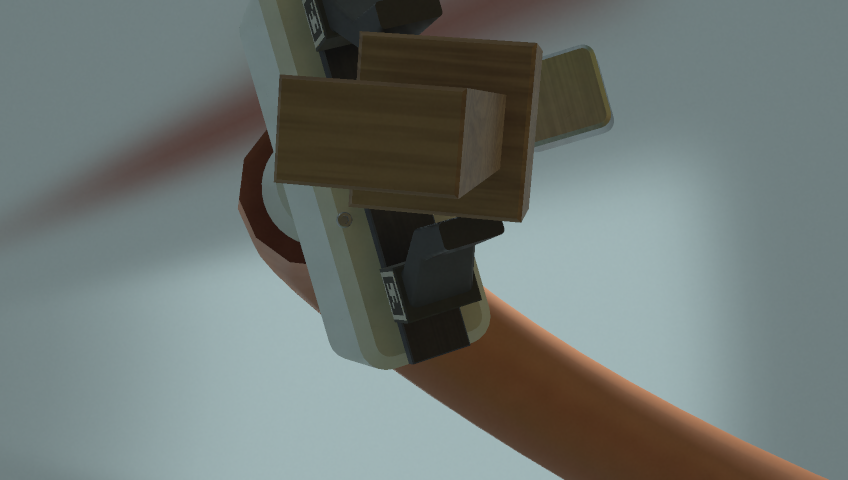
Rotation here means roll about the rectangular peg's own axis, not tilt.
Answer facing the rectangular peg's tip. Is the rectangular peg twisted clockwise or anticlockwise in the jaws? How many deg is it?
Clockwise, 21°
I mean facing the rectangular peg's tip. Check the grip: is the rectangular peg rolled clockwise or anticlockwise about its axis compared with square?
Clockwise
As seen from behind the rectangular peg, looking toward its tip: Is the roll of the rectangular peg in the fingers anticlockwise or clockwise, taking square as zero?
Anticlockwise
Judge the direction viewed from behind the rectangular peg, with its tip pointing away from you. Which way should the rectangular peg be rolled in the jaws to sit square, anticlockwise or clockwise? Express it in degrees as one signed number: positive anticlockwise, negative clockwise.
-21
